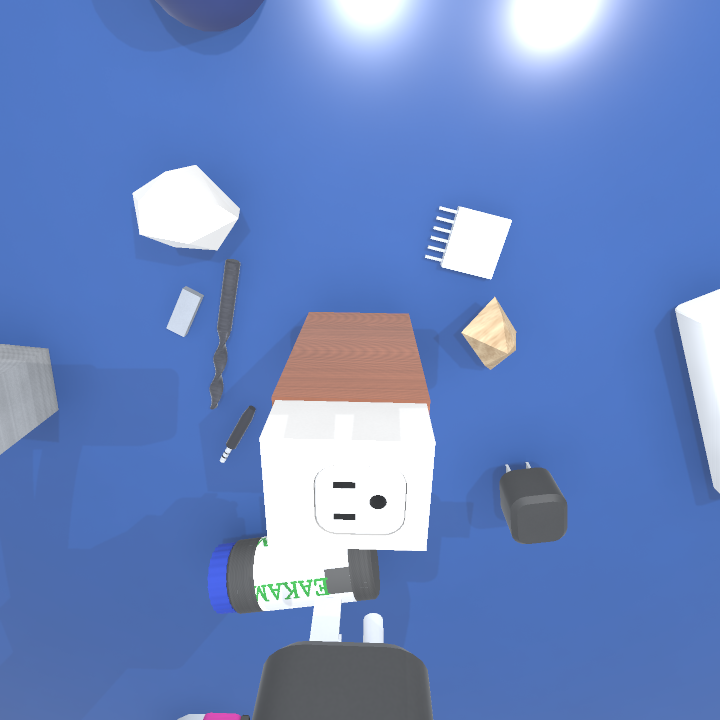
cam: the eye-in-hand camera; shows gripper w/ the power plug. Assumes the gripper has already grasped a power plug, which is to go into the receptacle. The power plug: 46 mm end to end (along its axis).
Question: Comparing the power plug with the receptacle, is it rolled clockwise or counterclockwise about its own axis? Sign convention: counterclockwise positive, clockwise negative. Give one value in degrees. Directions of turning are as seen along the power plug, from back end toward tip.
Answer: 0.0
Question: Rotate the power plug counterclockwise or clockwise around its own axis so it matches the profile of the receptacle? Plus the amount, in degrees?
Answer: 0.0°
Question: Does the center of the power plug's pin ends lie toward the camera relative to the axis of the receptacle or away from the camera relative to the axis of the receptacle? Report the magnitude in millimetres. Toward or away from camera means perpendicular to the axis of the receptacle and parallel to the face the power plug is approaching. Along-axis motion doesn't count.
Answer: Away, 2 mm
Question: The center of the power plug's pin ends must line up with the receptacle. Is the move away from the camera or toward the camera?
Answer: Toward
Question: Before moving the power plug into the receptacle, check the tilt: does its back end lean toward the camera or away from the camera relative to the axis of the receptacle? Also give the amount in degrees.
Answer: Away, 0.7°
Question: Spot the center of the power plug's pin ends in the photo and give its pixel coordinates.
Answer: [349, 617]
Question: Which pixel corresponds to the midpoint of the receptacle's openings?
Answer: [360, 501]
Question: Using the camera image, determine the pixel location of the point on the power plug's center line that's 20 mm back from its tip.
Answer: [345, 703]
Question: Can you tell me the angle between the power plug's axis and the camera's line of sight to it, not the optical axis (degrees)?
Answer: 51.7°
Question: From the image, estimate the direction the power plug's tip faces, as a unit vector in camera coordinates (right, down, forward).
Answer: [0.03, -0.39, 0.92]
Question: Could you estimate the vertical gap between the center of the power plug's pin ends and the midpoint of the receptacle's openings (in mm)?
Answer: 41 mm
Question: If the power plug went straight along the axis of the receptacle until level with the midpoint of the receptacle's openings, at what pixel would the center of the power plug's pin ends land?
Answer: [355, 507]
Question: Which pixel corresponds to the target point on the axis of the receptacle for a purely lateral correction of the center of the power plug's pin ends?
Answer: [355, 611]
